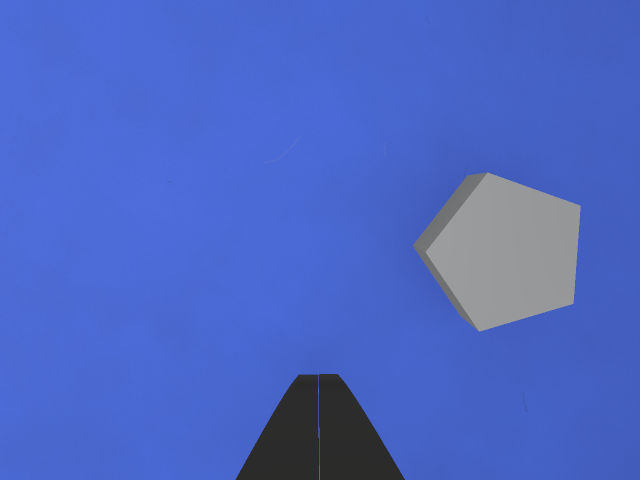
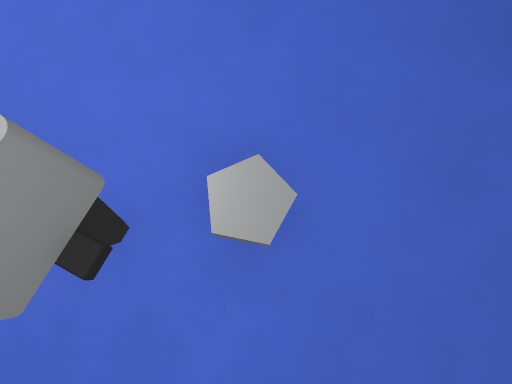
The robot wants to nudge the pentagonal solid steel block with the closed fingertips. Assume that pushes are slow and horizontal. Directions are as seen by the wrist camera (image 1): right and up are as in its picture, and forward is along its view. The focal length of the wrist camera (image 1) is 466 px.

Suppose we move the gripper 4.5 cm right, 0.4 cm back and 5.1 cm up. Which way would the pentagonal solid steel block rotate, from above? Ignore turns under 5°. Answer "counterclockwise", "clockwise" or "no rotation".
clockwise
